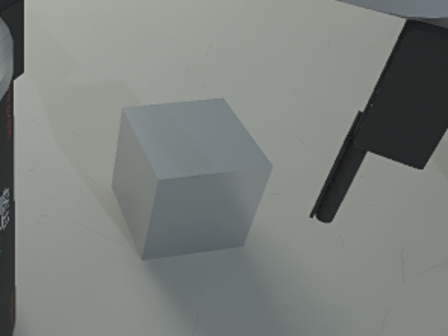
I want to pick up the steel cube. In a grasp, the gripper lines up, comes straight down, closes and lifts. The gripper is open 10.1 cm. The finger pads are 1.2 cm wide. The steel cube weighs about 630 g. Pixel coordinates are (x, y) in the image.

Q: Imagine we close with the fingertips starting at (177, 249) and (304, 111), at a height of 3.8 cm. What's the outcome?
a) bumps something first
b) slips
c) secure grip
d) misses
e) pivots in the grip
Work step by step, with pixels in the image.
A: Way in: clear.
The fingers overlap it by 0.5 cm from their tips.
They meet a corner or a slope.
That's too steep for friction to hold.
Answer: b
